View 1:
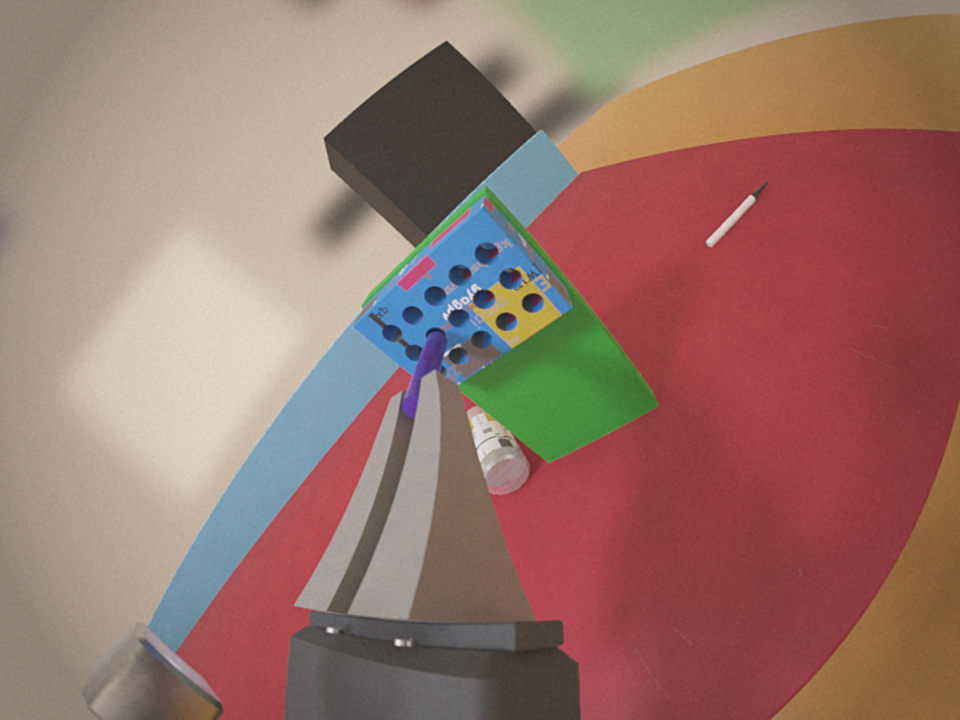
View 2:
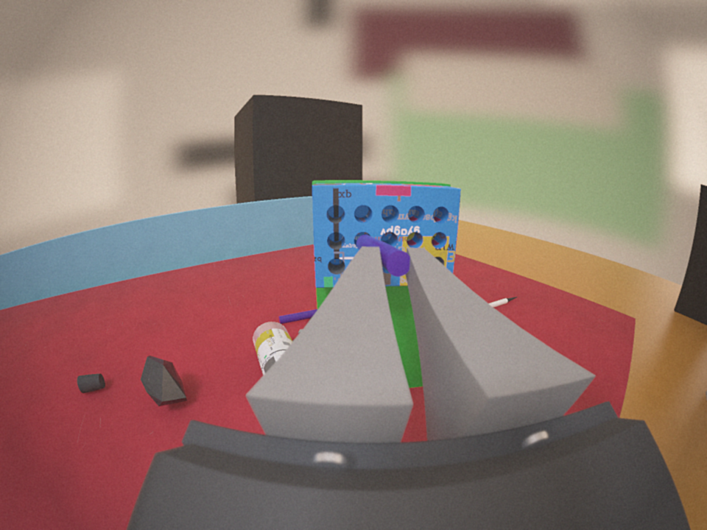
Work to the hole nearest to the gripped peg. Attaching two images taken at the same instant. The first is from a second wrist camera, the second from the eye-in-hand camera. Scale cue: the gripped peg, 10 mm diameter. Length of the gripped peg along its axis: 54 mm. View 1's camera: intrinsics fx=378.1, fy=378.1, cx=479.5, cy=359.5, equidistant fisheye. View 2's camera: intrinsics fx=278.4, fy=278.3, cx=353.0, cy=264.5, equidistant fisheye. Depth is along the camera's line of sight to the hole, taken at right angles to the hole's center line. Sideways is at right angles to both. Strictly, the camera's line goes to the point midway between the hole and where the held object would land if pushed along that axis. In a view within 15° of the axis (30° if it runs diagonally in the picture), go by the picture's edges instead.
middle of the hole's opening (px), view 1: (436, 336)
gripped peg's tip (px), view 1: (436, 341)
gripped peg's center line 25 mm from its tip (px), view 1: (428, 367)
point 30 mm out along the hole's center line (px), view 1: (425, 376)
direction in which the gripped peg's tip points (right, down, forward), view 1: [0.03, -0.46, 0.89]
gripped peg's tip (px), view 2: (365, 243)
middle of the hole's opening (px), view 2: (362, 240)
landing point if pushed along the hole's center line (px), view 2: (364, 241)
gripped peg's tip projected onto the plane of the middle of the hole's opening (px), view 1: (438, 336)
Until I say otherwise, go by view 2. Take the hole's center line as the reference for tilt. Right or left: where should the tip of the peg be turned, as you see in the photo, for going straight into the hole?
right
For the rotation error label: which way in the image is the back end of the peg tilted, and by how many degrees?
Right, 10°
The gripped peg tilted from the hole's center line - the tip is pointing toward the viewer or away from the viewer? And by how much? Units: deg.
away, 3°
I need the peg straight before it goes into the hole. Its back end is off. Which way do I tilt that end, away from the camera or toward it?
Away from the camera.
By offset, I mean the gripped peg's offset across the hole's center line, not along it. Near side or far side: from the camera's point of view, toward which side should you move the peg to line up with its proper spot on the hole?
Near side
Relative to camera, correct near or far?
Near
